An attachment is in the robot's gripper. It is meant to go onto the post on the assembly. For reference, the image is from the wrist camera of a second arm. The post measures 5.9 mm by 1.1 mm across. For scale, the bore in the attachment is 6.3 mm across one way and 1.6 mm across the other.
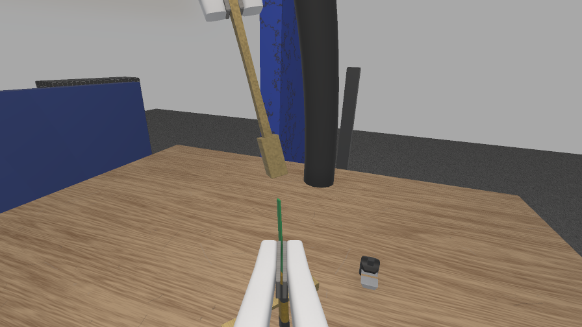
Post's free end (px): (278, 199)
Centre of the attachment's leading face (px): (276, 174)
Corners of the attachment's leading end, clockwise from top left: (266, 174), (281, 169), (288, 173), (271, 179)
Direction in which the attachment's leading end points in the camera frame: [0.23, 0.95, 0.22]
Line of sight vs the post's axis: 73°
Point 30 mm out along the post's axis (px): (276, 150)
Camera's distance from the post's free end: 16.1 cm
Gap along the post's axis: 17.3 mm
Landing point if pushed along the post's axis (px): (278, 203)
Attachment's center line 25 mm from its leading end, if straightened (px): (274, 129)
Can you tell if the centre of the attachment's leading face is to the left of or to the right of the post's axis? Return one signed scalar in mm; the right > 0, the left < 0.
-0.4
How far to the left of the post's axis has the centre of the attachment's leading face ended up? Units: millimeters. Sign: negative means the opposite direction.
0.4
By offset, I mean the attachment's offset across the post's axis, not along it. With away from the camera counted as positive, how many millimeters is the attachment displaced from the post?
-8.0 mm
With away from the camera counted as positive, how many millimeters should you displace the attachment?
8.0 mm
